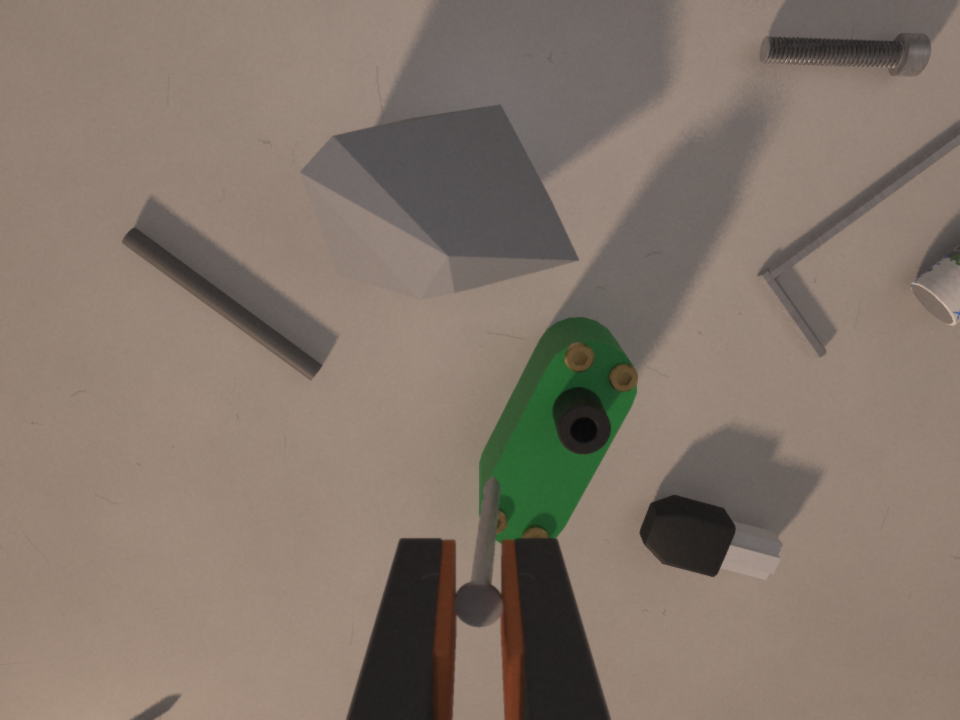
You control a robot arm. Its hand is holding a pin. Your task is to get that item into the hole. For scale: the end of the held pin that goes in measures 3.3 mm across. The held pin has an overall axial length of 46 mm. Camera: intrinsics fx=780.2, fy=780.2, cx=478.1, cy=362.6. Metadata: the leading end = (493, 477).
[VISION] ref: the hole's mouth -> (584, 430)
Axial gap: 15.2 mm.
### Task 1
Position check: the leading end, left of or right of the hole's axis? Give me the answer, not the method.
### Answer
Left
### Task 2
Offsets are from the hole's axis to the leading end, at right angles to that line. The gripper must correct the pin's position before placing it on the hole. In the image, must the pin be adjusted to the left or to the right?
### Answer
To the right
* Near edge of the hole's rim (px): (582, 418)
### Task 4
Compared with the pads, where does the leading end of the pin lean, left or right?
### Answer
Right
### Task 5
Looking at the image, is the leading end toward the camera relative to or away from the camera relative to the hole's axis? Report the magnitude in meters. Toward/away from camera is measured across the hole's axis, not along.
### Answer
0.000 m
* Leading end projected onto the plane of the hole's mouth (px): (492, 448)
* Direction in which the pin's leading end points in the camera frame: [0.07, -0.27, 0.96]
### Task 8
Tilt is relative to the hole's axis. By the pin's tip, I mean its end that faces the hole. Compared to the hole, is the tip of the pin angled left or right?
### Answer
Right.
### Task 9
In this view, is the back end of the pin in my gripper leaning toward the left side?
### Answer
Yes
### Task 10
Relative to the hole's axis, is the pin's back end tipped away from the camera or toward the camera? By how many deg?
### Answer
Toward, 1 deg
